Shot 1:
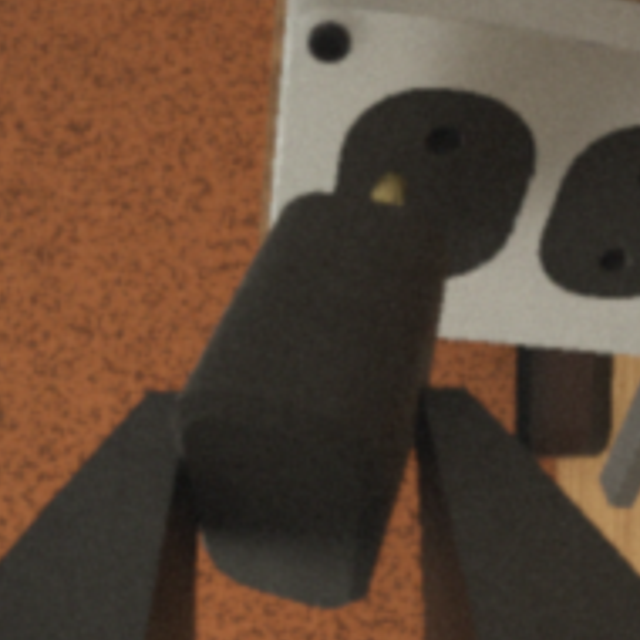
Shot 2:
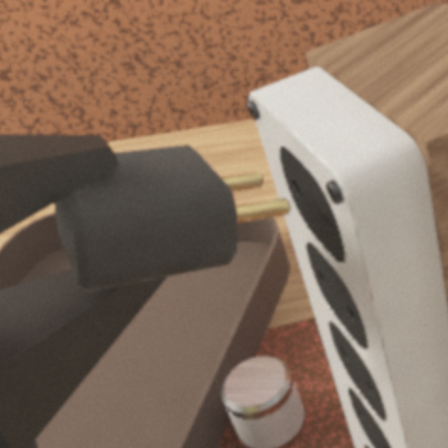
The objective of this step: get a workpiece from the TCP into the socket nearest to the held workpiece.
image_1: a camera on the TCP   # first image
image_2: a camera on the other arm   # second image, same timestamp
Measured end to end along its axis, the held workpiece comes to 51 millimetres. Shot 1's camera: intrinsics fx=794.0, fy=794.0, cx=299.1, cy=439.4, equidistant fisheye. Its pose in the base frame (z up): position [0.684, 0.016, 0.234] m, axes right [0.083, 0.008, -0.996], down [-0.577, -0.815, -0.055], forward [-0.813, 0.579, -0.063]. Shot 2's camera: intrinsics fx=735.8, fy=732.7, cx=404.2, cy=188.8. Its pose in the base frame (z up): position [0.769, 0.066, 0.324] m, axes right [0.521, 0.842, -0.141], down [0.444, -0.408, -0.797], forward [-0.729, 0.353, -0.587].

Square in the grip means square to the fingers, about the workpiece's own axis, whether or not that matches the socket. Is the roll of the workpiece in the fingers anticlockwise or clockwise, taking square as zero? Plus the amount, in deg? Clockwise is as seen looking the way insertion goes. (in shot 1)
0.1° clockwise
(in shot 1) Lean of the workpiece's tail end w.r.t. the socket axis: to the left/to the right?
left
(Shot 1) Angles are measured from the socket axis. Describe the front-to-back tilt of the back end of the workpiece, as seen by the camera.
Leaning toward the camera
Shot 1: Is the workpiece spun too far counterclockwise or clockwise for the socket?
Counterclockwise
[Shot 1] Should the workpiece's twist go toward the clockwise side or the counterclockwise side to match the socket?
clockwise
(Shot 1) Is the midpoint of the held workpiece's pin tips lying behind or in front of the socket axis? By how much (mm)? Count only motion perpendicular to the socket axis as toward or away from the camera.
1 mm behind
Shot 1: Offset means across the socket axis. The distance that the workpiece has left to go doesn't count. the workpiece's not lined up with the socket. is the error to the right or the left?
to the left
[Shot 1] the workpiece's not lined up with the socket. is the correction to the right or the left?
to the right
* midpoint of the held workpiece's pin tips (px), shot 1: [389, 236]
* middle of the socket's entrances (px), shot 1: [432, 192]
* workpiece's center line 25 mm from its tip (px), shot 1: [342, 356]
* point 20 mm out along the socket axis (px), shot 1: [447, 282]
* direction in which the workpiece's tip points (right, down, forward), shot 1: [0.31, -0.77, 0.55]
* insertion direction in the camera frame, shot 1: [0.01, -0.82, 0.57]
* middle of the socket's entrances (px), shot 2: [311, 204]
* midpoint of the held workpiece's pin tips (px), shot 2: [274, 192]
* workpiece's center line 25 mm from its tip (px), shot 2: [178, 206]
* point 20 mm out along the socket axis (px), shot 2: [242, 236]
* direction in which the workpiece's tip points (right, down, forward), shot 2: [0.86, -0.14, 0.50]
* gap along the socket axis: 8 mm
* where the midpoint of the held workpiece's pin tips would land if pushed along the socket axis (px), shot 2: [301, 180]
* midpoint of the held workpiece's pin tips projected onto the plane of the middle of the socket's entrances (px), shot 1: [385, 203]
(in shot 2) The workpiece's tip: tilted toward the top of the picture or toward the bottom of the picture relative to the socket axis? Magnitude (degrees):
14.8° down
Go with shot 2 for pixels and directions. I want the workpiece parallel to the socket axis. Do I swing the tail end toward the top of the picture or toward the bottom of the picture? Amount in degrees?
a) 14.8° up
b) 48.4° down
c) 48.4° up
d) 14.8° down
d
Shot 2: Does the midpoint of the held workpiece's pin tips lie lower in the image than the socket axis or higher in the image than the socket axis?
higher
